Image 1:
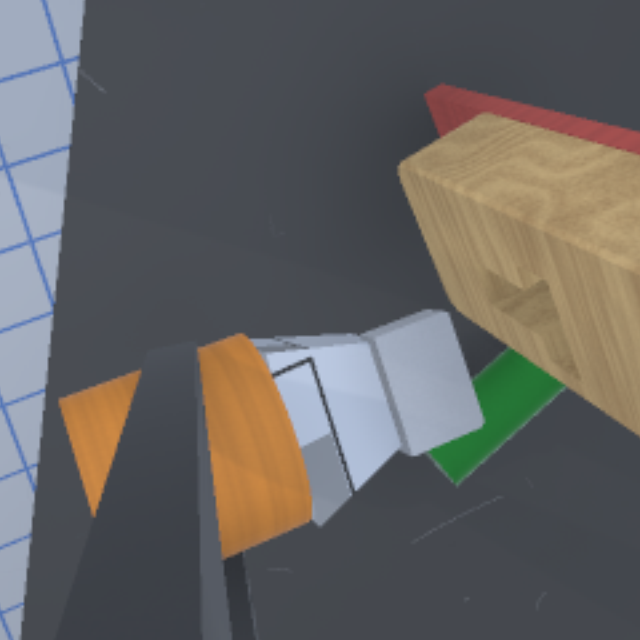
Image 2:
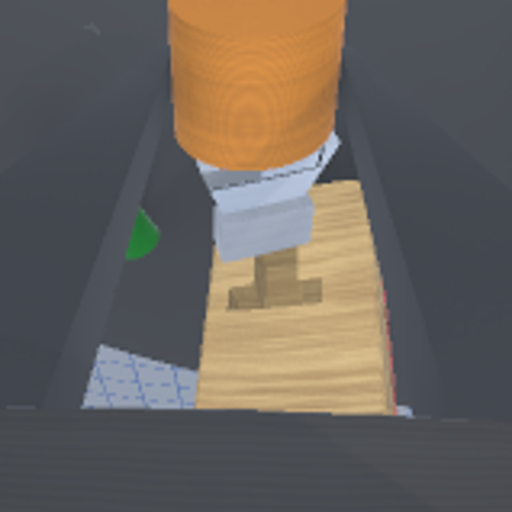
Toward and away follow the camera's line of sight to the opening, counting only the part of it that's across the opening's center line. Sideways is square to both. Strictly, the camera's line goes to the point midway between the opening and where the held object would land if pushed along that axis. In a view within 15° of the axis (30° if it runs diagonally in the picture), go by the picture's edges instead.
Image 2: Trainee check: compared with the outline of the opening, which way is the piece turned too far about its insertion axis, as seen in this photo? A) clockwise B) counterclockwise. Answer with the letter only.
B
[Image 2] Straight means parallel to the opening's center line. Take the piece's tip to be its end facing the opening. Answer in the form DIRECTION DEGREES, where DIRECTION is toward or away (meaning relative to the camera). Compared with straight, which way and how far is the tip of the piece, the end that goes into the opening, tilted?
away 6
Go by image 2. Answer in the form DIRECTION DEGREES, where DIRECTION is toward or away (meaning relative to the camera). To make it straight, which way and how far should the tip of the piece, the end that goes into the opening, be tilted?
toward 6
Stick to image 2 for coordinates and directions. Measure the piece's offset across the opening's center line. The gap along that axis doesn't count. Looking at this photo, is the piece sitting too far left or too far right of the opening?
It's sitting too far left.
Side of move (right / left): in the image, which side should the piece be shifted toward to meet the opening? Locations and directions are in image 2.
Right
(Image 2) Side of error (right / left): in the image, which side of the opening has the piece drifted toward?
Left
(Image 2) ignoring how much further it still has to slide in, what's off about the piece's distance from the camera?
it's too far
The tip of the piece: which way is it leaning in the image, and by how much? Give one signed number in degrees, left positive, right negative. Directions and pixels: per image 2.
13°
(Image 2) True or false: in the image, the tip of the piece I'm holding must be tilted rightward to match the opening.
True
